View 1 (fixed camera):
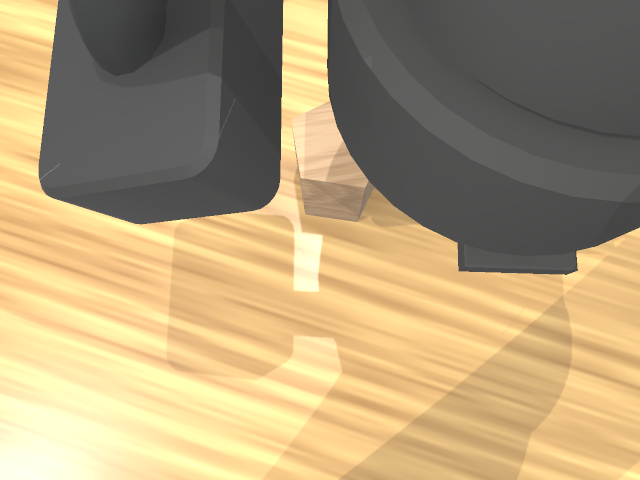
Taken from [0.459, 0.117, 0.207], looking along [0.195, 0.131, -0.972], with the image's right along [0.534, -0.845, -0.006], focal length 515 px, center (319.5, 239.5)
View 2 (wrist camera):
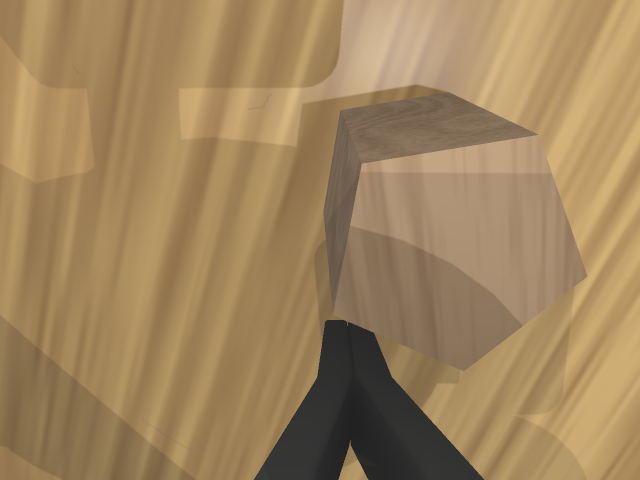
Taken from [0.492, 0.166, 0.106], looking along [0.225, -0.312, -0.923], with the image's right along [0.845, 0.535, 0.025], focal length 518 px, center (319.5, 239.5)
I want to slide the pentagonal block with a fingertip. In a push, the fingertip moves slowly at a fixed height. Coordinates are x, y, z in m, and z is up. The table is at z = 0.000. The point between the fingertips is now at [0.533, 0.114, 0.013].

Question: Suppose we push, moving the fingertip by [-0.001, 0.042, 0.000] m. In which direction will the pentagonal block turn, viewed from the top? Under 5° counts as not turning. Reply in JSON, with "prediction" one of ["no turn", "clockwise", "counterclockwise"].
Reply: {"prediction": "counterclockwise"}

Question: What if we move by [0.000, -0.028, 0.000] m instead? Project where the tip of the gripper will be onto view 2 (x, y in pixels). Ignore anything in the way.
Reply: [279, 441]

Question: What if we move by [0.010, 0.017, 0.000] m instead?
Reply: [429, 316]
